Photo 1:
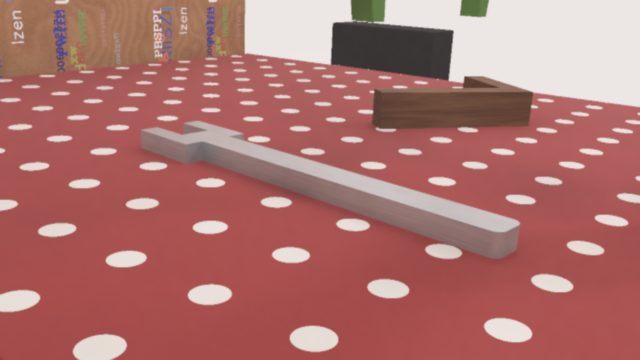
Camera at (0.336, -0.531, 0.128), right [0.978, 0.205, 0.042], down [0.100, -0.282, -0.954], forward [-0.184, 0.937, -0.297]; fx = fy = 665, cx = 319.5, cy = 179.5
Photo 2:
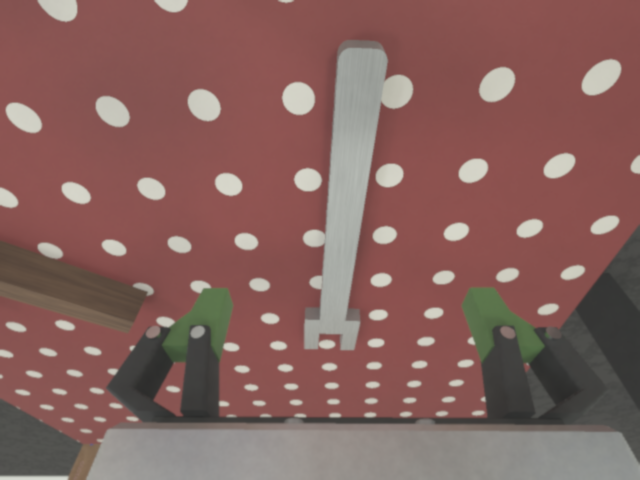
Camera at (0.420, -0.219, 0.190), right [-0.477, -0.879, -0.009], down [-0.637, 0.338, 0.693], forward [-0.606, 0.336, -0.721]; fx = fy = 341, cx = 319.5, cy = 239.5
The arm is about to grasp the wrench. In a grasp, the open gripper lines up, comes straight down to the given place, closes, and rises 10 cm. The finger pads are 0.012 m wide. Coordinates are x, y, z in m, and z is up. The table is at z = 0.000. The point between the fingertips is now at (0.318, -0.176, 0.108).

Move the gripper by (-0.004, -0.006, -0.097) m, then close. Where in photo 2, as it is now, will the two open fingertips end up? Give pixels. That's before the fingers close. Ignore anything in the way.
(275, 167) and (429, 166)

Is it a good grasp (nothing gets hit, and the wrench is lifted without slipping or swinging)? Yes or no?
No

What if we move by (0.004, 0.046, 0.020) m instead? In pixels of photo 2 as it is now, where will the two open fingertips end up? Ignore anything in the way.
(121, 366) and (357, 366)

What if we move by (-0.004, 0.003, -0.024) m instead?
(241, 261) and (445, 261)

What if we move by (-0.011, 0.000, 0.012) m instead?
(242, 338) and (480, 338)

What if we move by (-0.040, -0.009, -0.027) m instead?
(304, 291) and (484, 291)

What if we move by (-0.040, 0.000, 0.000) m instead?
(284, 342) and (483, 343)

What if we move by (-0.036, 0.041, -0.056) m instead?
(233, 273) and (383, 273)

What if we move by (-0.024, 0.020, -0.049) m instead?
(247, 259) and (412, 259)

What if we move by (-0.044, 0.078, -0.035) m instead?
(187, 324) and (335, 324)
